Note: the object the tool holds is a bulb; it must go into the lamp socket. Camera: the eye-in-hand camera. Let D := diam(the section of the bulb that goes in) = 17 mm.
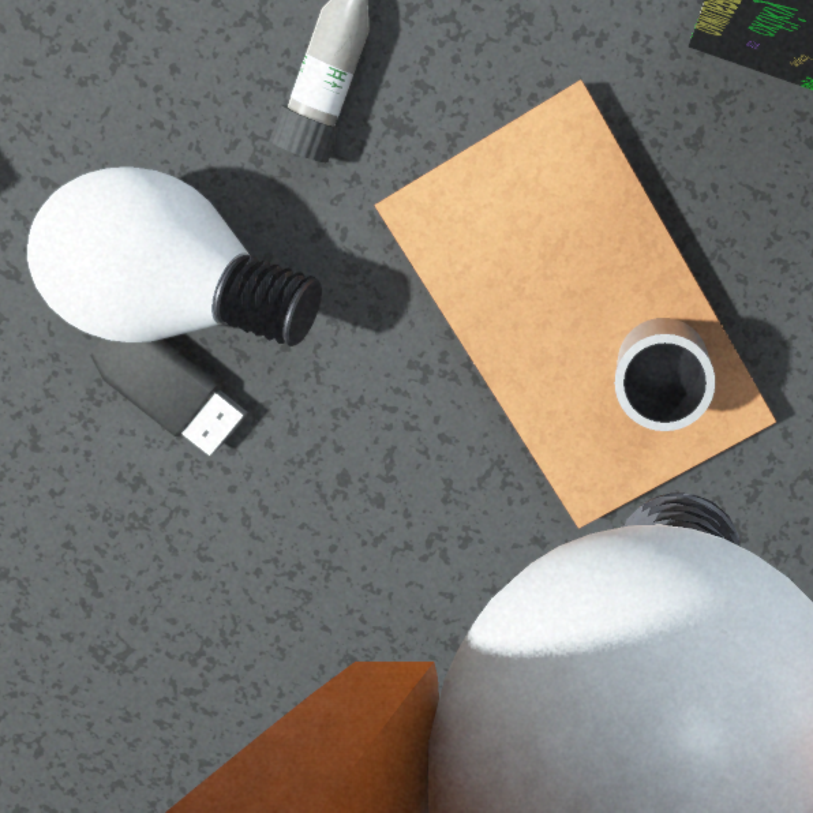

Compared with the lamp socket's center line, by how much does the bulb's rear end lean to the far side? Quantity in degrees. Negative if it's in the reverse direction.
-0.8
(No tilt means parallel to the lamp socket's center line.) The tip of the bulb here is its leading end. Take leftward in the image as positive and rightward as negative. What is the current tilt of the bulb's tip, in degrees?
-6.1°
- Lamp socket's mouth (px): x=664, y=383
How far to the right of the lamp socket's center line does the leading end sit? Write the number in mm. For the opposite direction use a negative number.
0
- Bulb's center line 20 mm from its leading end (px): x=668, y=628
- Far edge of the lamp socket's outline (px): x=668, y=422
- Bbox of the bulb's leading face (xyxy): [625, 495, 736, 599]
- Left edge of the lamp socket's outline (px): x=623, y=386
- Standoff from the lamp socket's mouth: 69 mm
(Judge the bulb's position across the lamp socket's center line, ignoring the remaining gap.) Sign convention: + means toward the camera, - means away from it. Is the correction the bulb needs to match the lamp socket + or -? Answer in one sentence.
The correction is +.
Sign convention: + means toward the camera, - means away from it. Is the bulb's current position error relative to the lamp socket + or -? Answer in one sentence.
The error is -.
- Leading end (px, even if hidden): x=680, y=547
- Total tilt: 6.2°
